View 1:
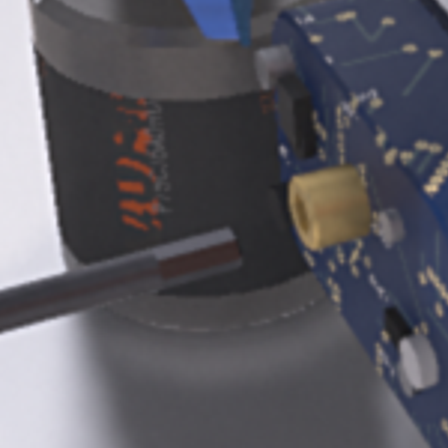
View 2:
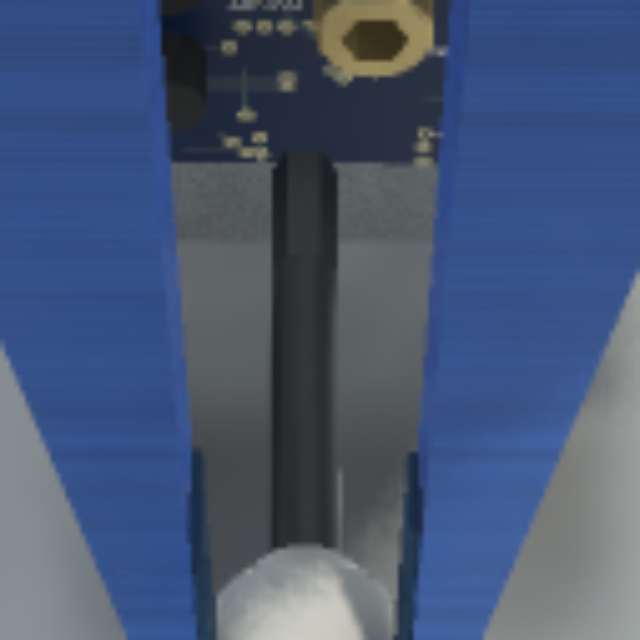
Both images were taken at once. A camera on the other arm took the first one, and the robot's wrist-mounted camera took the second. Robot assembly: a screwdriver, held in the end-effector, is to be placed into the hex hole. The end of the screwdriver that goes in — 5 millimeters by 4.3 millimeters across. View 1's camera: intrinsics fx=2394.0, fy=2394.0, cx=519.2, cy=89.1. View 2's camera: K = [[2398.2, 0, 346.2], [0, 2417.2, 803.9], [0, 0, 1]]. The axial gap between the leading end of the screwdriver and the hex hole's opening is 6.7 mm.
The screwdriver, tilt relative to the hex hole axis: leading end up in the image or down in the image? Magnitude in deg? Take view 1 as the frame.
0 degrees
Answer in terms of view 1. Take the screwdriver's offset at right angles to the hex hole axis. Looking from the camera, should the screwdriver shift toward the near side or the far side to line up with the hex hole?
Near side
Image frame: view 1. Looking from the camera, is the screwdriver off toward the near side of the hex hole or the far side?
Far side
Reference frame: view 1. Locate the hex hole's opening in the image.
(301,214)
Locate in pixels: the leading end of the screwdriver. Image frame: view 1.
(236,247)
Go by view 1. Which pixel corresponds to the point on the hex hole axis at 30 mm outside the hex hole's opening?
(52,281)
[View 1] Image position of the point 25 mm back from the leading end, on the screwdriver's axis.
(31,303)
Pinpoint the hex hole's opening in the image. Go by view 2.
(375,40)
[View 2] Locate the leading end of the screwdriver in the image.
(304,165)
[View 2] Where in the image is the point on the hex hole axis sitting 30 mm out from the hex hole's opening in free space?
(380,376)
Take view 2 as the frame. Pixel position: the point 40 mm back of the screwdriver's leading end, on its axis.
(304,629)
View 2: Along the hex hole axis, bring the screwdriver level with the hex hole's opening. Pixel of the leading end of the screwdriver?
(304,96)
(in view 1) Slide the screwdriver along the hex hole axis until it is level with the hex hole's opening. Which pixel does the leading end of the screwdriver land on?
(288,232)
